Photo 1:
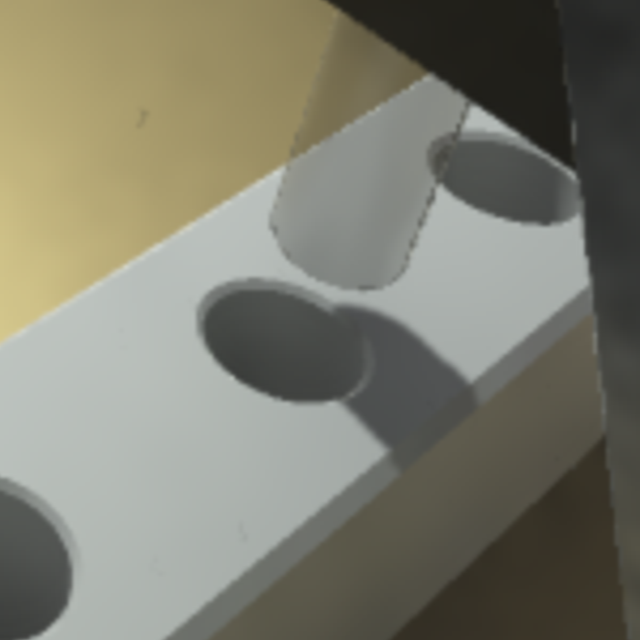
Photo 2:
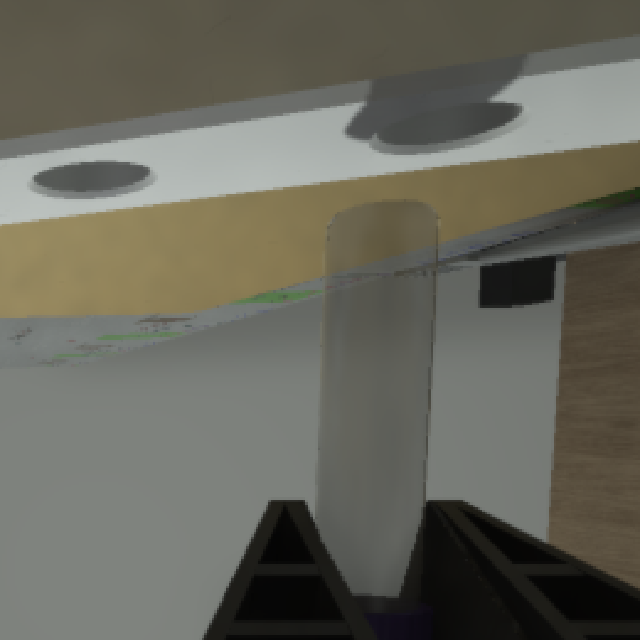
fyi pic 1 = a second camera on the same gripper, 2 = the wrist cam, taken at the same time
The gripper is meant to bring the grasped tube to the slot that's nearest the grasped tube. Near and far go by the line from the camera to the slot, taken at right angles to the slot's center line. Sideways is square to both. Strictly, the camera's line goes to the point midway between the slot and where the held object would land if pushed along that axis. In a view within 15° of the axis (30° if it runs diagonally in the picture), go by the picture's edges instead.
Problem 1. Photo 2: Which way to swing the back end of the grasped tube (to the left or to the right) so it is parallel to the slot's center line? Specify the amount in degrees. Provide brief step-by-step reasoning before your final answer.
Leading end at (381, 217)
30 mm back along its center line: (368, 510)
If it were straight, that would be at (376, 508)
The difference has a component of 6.5 px to the left
At about 9.76 px/mm, that's 6.5 / 9.76 = 0.7 mm
Its back end leans asin(0.7 / 30) = 1° that way, so its leading end points to the right
Answer: 1° right
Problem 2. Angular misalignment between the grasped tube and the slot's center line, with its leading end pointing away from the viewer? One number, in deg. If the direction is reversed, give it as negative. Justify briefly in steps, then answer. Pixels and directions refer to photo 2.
Leading end at (381, 217)
30 mm back along its center line: (368, 510)
If it were straight, that would be at (376, 508)
The difference has a component of 4.3 px toward the viewer
At about 1.42 px/mm, that's 4.3 / 1.42 = 3.0 mm
Its back end leans asin(3.0 / 30) = 6° that way, so its leading end points away from the viewer
Answer: 6
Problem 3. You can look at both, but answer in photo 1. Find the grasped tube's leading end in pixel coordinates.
(334, 246)
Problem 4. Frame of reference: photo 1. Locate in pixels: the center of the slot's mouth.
(282, 337)
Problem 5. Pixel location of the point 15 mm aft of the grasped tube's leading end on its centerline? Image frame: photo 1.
(382, 115)
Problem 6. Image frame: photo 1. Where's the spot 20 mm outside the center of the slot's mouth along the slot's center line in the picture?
(315, 156)
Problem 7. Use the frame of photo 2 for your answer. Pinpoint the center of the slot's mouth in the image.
(447, 131)
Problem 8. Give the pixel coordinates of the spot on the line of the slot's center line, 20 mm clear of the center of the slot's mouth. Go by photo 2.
(439, 342)
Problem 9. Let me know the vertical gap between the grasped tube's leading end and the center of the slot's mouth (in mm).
7.2
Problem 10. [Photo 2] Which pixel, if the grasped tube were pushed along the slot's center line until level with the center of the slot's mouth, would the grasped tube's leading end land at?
(383, 140)
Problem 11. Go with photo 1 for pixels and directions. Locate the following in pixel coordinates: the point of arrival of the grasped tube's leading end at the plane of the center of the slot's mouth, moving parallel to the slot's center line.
(322, 308)
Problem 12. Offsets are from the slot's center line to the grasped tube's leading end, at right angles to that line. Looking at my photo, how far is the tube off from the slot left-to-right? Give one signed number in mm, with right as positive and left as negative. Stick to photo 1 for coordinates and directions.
+2.7 mm
